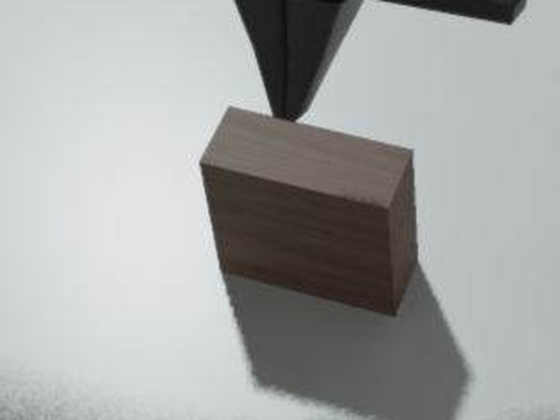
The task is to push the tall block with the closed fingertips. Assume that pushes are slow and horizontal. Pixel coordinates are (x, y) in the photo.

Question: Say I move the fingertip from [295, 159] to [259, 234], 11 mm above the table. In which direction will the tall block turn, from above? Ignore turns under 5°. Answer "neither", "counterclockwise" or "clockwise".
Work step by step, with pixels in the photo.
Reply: In the photo, it goes mostly down.
The center of mass is at [312, 212]. Projected to the push's height, it's at [316, 246].
The push's line passes left of the center of mass.
Pushing down, left of the center of mass, turns it counterclockwise.
Answer: counterclockwise
